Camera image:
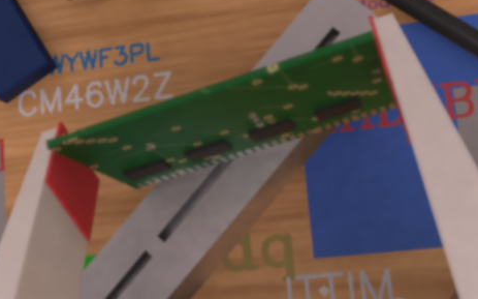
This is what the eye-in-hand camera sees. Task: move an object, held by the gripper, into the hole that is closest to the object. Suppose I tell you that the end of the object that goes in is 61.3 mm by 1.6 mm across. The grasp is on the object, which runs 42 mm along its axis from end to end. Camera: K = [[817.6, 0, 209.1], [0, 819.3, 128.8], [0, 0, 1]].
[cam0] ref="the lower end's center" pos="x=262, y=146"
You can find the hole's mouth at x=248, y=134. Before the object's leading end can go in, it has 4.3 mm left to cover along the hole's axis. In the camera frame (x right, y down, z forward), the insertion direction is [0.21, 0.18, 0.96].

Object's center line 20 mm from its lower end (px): x=236, y=123
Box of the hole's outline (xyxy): [158, 28, 339, 241]
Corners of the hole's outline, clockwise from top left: x=331, y=28, x=339, y=34, x=165, y=241, x=158, y=234
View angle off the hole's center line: 14°
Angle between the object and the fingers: 55°
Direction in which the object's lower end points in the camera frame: [0.31, 0.25, 0.92]
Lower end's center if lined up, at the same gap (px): x=245, y=131
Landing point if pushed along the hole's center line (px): x=265, y=149
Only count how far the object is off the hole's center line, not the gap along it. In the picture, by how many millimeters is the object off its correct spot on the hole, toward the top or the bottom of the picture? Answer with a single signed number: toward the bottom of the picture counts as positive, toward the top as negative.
+4 mm
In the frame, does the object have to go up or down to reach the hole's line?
It has to go up in the frame.
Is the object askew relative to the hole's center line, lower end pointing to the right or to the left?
Right
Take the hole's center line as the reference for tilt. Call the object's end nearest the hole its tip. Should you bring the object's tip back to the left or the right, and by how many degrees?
The left, 6°
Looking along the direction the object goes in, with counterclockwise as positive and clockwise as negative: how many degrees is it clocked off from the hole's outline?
-34°
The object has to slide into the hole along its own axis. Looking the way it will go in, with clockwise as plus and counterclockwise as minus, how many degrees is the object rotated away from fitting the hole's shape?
+34°
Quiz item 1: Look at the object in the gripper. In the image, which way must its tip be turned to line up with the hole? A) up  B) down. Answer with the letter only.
A
